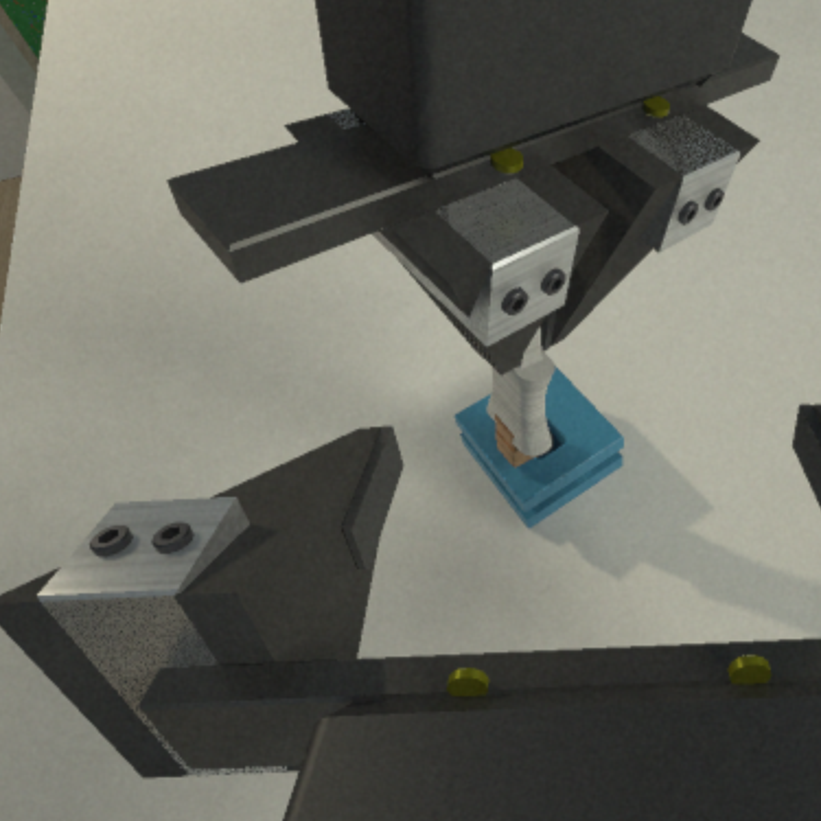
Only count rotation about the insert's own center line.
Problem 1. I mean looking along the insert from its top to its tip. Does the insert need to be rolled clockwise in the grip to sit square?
No
